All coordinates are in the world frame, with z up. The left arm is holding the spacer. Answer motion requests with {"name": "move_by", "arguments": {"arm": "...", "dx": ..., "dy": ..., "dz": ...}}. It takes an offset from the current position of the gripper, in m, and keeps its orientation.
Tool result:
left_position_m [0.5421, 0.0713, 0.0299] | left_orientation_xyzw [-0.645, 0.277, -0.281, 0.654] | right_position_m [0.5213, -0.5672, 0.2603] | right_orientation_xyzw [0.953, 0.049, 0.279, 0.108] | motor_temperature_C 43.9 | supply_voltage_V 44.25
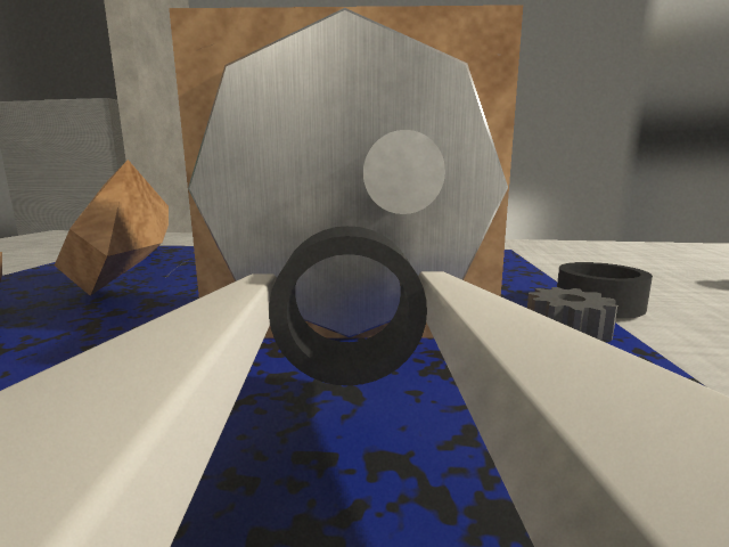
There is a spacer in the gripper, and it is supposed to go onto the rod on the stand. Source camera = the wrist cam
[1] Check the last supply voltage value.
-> 44.25 V
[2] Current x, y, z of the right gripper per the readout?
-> [0.5213, -0.5672, 0.2603]
